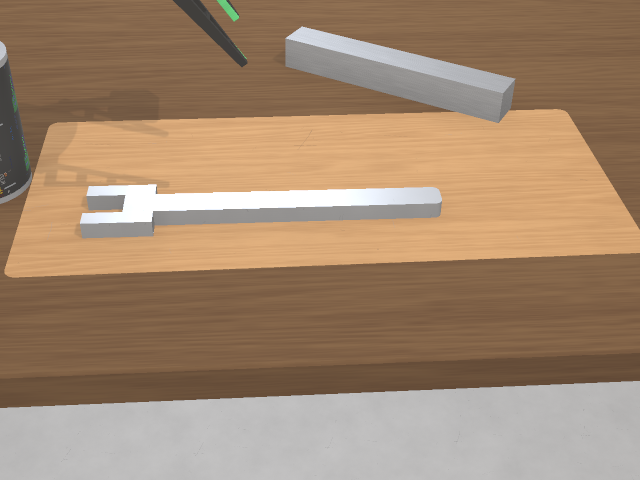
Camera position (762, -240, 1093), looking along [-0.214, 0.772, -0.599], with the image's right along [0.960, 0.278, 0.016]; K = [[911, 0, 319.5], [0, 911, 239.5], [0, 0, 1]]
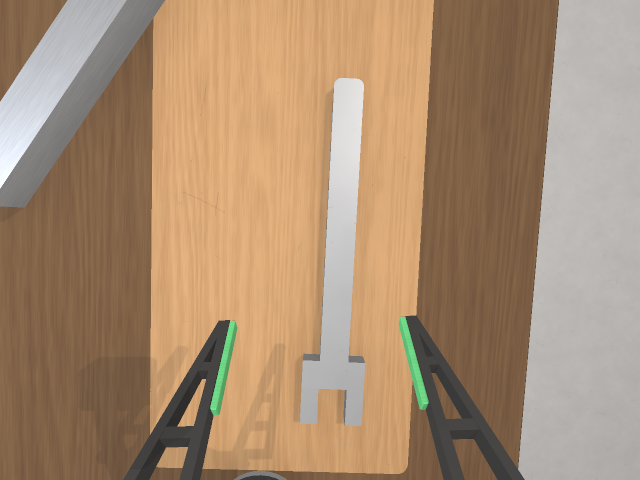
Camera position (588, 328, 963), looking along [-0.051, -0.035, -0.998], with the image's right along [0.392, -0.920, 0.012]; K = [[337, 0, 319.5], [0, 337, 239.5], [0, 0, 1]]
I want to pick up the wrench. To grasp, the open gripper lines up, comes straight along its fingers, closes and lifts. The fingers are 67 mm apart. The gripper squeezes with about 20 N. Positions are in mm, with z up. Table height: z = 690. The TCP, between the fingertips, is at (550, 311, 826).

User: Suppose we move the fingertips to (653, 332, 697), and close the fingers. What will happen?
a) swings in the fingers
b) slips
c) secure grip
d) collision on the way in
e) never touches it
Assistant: a

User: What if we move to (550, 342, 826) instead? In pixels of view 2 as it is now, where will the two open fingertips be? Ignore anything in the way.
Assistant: (165, 294) and (329, 290)

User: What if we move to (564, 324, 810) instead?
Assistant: (228, 274) and (375, 270)

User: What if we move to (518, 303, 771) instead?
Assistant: (250, 348) and (366, 345)

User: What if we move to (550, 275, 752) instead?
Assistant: (316, 309) and (421, 306)

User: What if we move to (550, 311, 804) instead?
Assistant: (247, 309) and (387, 306)

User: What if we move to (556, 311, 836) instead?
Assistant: (235, 315) and (410, 311)

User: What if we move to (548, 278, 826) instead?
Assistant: (306, 358) and (467, 354)

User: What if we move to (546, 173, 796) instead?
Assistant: (496, 413) and (624, 409)
